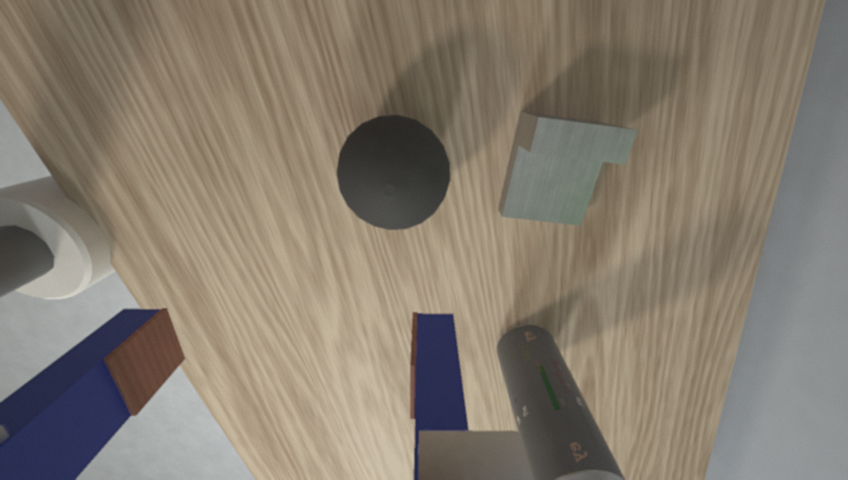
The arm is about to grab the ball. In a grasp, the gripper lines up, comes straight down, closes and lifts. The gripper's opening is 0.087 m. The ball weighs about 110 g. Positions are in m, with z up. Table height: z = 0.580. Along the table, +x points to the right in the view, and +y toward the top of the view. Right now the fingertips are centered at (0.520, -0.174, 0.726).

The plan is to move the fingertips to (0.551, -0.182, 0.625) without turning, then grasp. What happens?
It slips out as the fingers close.
